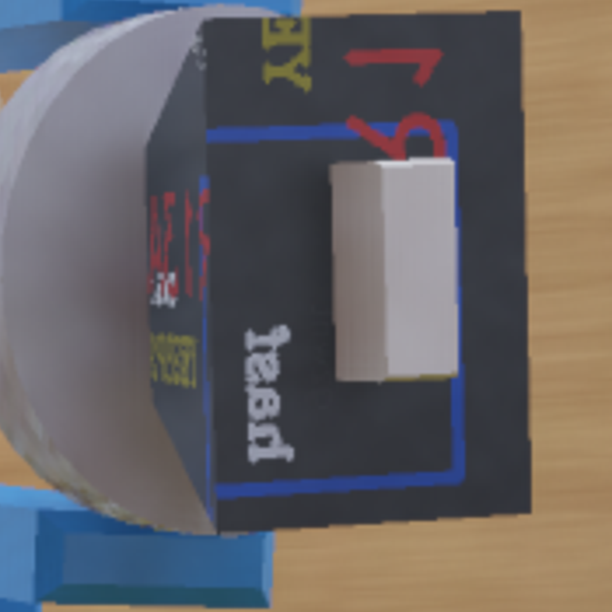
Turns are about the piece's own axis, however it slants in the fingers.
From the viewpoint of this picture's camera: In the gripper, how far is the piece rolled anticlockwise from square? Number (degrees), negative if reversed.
5

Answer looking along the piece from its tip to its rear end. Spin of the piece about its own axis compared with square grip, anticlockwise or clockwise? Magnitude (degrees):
Anticlockwise, 5 deg
